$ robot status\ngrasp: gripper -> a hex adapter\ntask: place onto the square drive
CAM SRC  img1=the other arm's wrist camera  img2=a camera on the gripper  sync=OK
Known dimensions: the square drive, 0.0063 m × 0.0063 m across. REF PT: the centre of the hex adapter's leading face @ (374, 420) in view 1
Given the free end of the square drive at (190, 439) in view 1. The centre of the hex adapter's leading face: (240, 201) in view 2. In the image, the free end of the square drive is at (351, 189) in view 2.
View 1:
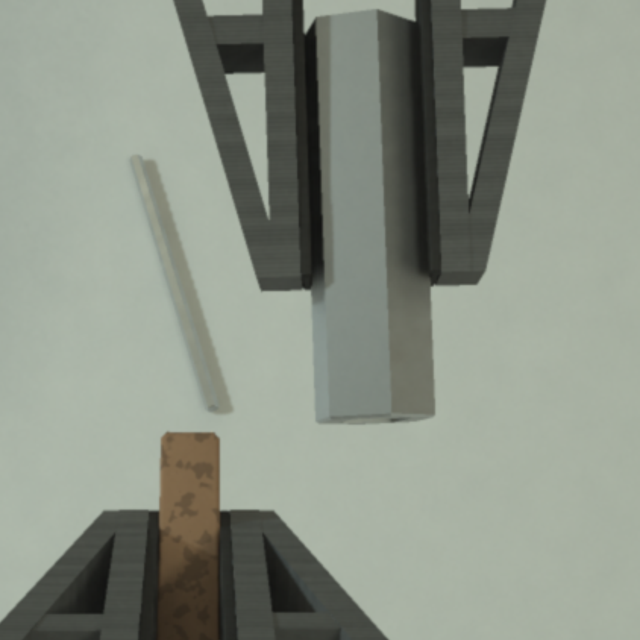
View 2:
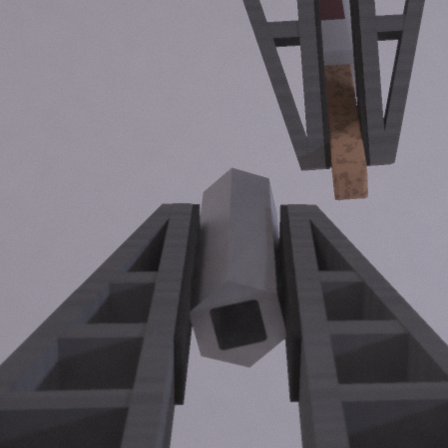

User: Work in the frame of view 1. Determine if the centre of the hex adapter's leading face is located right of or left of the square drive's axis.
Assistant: Right
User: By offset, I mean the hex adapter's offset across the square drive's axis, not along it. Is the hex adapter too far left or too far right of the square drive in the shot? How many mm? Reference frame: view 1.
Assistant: Right, 20.5 mm
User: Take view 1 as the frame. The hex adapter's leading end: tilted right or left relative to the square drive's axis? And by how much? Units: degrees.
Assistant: Right, 1 degree
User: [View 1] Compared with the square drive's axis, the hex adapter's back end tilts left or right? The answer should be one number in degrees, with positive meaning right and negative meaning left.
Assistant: -1
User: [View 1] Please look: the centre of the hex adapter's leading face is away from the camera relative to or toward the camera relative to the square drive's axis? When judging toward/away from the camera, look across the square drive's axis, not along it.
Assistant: Away
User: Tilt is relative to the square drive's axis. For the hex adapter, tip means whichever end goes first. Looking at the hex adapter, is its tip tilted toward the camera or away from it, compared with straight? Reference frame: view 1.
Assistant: away
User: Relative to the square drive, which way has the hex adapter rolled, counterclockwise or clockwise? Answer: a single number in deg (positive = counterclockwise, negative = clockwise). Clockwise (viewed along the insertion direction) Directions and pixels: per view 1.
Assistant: 7
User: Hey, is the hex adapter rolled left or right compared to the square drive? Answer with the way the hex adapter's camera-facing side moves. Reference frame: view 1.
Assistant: Right
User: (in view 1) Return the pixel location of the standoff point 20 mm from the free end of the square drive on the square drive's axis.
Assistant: (192, 278)
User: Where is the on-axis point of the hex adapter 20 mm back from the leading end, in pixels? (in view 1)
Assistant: (368, 244)
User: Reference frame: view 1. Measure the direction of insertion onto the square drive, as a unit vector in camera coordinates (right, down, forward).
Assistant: [0.04, 0.93, -0.38]
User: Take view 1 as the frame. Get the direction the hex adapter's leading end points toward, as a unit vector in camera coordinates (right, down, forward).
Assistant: [0.04, 1.00, -0.07]
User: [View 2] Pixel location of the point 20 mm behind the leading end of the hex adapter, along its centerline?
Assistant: (239, 248)
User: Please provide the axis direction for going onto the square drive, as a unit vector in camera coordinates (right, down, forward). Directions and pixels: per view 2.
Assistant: [-0.11, -0.62, 0.78]
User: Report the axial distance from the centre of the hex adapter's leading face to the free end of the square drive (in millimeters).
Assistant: 2.2 mm
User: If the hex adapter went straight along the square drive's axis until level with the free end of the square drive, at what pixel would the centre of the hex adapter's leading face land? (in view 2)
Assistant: (240, 194)
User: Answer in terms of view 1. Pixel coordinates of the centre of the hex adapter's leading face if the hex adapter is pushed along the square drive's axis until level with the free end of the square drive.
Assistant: (375, 438)
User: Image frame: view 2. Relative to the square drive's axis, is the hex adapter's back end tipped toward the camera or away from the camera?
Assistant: Toward
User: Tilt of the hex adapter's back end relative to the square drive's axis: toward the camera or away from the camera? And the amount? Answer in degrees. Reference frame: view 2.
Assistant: Toward, 18 degrees
